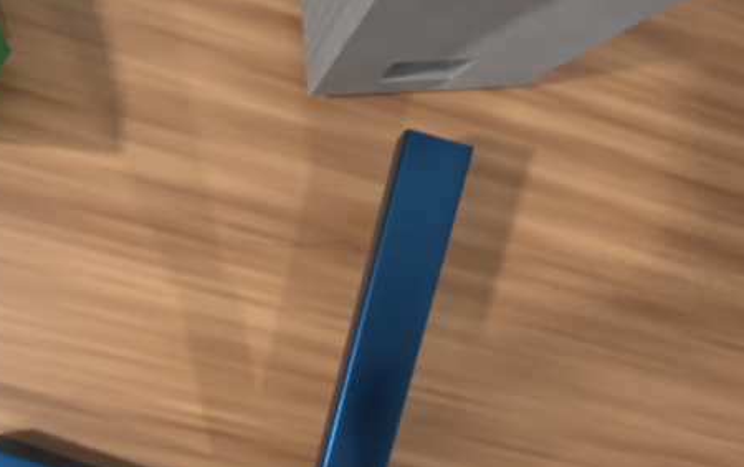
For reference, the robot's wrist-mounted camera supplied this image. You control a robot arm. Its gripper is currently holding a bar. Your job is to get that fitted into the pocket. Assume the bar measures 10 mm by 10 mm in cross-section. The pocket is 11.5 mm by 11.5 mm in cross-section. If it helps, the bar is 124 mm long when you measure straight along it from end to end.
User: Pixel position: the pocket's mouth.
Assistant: [426, 71]
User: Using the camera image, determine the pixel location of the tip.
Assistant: [434, 143]
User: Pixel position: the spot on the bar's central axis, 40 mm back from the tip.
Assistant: [365, 405]
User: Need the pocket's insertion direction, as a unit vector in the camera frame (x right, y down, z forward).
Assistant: [-0.08, -0.97, -0.22]
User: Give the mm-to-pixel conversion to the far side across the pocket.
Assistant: 1.4
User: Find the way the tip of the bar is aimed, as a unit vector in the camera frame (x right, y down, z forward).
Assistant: [0.24, -0.95, -0.17]
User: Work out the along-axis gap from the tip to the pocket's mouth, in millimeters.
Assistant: 10.6 mm
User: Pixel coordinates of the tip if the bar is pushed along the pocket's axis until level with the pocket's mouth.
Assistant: [430, 65]
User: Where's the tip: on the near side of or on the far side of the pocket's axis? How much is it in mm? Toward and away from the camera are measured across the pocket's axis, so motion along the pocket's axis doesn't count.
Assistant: near side, 3.3 mm
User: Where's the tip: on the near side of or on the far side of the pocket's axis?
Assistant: near side
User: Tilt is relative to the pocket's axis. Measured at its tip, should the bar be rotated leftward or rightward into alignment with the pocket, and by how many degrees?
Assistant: Leftward, 17.8°
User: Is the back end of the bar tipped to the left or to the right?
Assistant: left
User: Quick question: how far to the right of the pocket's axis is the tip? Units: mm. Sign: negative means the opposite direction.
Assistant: 0.7
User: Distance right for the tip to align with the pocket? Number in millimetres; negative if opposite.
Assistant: -0.7
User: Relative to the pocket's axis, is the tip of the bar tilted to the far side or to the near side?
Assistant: far side
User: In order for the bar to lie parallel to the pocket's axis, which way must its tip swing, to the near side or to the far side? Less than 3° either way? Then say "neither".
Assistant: near side
